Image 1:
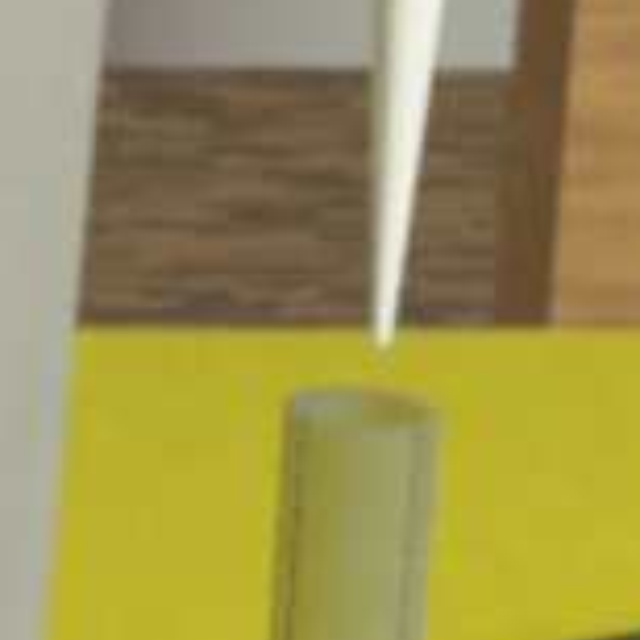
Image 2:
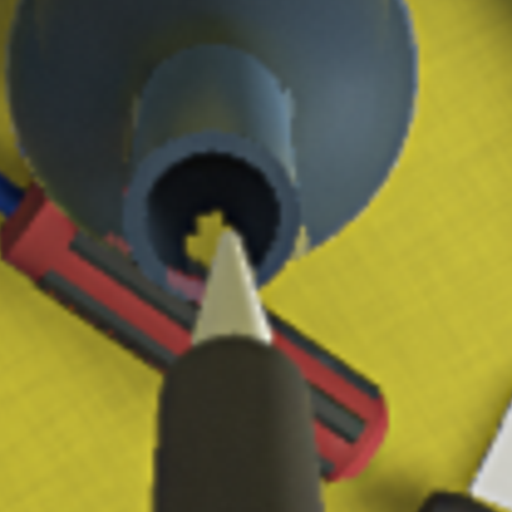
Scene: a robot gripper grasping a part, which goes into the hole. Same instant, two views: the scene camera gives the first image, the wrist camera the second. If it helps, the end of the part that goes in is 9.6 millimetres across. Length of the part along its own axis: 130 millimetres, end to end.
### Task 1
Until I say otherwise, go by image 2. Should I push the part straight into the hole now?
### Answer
Yes. It's lined up and straight, so slide it straight in.
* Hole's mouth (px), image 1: (362, 408)
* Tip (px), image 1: (380, 340)
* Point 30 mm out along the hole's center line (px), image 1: (378, 185)
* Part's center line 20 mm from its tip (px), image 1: (391, 190)
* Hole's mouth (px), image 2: (212, 217)
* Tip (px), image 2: (228, 240)
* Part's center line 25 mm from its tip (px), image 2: (230, 308)
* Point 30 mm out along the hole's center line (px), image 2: (212, 294)
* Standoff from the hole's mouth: 9.6 mm
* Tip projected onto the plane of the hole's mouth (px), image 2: (227, 218)
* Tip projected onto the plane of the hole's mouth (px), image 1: (374, 410)
